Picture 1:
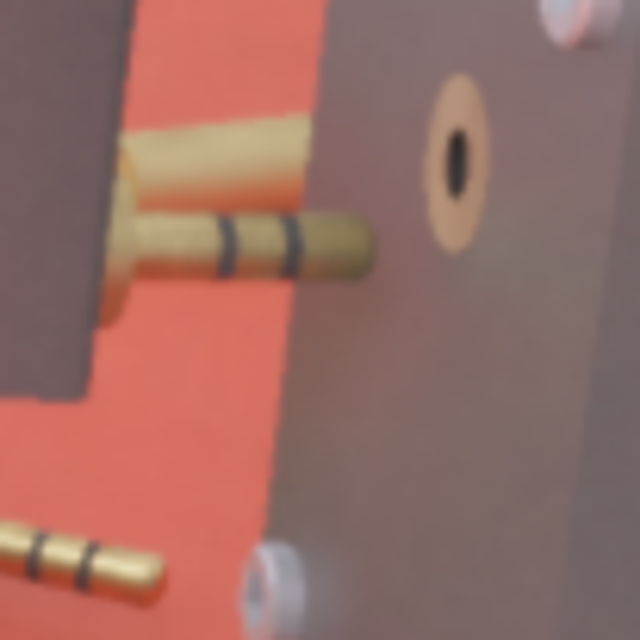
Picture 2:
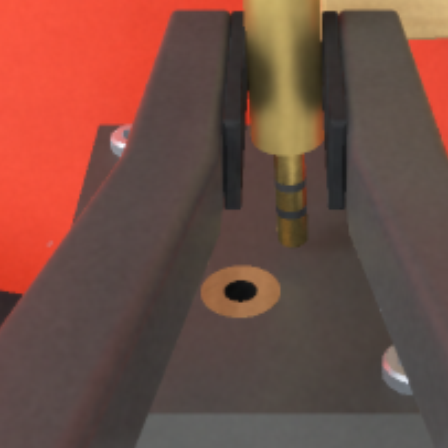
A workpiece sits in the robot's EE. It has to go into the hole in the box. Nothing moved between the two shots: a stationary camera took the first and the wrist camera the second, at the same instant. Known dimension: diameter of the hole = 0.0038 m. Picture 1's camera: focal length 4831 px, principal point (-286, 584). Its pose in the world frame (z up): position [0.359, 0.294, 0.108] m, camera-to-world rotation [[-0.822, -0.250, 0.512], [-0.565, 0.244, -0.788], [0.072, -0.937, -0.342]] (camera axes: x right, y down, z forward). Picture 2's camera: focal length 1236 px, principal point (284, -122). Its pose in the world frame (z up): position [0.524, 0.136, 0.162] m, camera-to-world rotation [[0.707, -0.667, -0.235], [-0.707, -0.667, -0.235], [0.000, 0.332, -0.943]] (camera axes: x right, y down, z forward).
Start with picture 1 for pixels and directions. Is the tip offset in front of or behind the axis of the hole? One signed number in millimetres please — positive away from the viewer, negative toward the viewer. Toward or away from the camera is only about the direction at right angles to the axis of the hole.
+7.3
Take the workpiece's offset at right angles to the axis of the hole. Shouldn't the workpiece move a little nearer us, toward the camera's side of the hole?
Yes
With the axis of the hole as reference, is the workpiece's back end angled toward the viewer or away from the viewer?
toward
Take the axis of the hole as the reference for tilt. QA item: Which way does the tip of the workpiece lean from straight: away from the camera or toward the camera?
The tip leans 2° away from the camera.
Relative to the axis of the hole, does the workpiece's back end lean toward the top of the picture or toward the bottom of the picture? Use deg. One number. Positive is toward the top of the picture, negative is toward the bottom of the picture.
-1
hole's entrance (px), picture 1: (457, 163)
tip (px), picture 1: (367, 248)
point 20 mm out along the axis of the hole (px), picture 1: (72, 155)
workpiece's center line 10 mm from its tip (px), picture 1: (184, 247)
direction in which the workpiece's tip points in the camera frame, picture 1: [0.97, -0.01, 0.24]
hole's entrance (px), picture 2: (240, 291)
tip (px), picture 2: (293, 241)
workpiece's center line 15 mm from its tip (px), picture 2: (287, 127)
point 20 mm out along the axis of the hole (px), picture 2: (238, 133)
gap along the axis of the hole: 2.0 mm
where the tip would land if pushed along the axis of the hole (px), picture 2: (293, 256)
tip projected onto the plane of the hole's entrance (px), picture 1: (405, 249)
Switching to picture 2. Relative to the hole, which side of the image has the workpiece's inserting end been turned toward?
Right
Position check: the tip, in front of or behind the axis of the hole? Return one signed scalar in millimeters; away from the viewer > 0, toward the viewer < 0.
+6.1
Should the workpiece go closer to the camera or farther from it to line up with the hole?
Closer
